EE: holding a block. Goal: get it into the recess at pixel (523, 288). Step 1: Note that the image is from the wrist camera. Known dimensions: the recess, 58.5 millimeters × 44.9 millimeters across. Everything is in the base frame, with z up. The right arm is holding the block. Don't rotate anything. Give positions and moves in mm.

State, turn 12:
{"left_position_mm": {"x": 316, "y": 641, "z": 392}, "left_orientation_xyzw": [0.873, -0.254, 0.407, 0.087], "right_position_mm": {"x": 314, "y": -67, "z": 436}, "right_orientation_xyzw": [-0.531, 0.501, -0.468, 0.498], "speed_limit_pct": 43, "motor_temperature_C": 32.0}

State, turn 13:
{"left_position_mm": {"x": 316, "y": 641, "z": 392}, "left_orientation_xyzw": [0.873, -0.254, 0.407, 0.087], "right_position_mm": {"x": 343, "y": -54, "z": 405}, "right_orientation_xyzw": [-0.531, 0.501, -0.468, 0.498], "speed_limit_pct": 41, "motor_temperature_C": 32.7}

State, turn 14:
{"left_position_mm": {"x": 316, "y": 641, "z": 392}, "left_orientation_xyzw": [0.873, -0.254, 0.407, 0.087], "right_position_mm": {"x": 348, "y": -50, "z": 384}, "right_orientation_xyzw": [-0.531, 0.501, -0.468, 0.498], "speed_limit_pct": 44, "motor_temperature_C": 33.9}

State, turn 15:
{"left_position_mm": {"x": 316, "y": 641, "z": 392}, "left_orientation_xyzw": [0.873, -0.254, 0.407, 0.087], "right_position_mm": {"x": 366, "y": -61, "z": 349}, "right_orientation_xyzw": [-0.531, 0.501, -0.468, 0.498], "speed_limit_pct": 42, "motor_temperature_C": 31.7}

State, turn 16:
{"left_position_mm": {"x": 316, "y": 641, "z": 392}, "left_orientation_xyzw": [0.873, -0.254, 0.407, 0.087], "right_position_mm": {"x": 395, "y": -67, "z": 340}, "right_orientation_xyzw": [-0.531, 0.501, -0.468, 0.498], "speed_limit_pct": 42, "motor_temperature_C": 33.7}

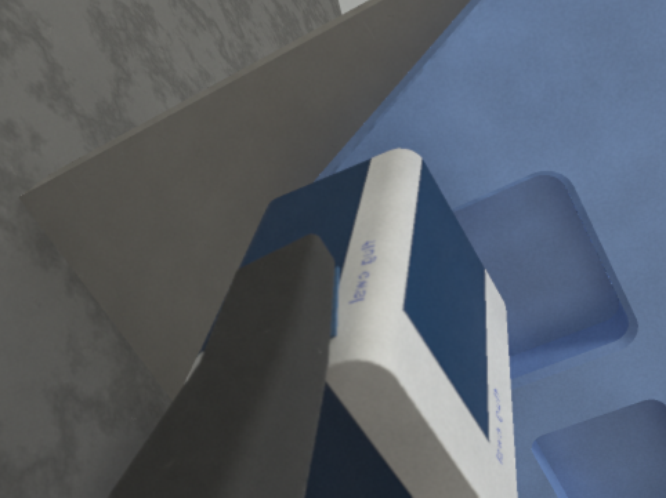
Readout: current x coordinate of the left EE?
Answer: 316 mm
